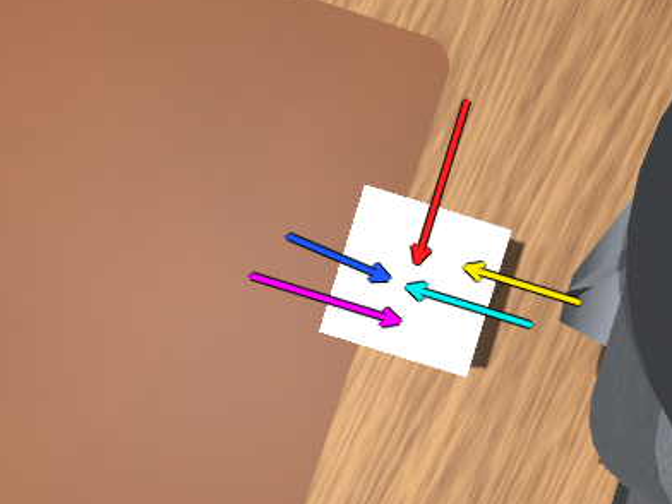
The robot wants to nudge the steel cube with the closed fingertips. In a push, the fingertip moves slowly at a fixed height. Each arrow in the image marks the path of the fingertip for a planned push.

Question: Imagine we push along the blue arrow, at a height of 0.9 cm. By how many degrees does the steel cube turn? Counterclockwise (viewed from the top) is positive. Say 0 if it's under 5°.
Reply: 0
